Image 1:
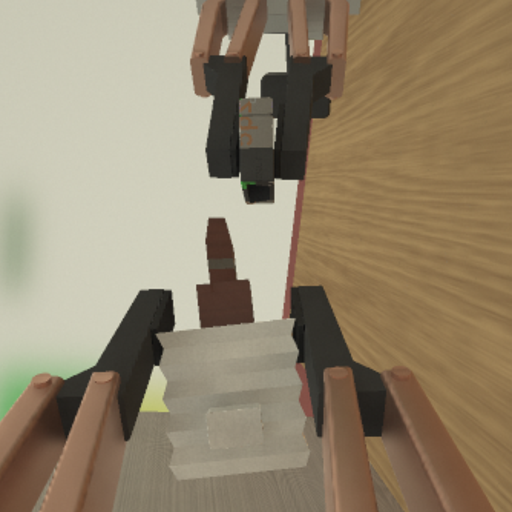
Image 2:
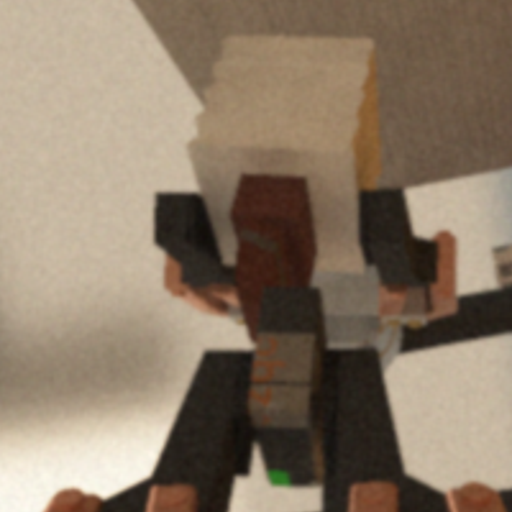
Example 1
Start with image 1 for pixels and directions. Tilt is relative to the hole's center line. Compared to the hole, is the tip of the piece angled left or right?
Left.
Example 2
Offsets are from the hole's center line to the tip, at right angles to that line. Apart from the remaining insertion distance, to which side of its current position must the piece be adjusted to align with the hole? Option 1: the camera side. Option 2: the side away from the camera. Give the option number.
2
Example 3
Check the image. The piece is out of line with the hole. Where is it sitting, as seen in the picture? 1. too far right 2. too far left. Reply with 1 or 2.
2
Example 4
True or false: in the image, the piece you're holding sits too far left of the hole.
True
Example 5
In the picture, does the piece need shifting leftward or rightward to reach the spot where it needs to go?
It needs shifting rightward.
